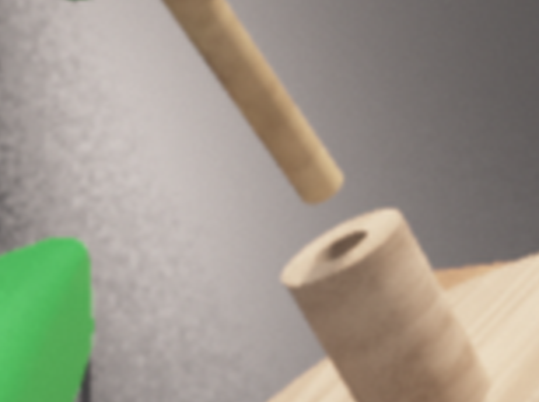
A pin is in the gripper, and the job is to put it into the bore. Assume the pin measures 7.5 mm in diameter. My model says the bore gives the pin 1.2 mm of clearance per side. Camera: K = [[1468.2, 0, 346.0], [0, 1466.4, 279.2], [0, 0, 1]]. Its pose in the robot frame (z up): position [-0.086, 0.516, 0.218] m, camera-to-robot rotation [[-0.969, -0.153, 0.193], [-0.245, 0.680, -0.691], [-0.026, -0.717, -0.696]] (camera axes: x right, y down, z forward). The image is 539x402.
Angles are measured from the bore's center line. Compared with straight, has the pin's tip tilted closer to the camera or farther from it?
Farther from the camera.
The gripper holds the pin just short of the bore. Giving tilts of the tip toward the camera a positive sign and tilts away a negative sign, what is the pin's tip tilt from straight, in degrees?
-21°
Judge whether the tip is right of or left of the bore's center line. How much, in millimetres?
right, 2.0 mm
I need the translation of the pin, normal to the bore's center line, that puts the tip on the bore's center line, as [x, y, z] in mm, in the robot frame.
[0.0, 4.6, 1.4]
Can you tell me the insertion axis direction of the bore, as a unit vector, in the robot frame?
[-0.53, 0.24, -0.82]
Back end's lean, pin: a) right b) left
b
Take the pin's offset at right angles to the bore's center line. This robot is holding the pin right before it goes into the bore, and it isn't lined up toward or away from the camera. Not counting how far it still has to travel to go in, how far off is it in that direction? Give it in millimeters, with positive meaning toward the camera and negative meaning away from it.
-4.4 mm
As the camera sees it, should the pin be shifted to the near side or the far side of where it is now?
the near side
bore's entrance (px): (341, 246)
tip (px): (321, 187)
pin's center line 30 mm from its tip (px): (227, 50)
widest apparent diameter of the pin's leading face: 47 px
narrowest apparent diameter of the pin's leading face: 27 px
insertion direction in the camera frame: [0.47, 0.83, 0.30]
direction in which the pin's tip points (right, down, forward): [0.45, 0.63, 0.63]
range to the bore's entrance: 23.4 cm
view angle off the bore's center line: 74°
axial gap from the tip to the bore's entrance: 9.0 mm
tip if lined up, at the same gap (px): (313, 199)
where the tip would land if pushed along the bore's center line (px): (348, 233)
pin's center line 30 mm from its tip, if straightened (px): (227, 22)
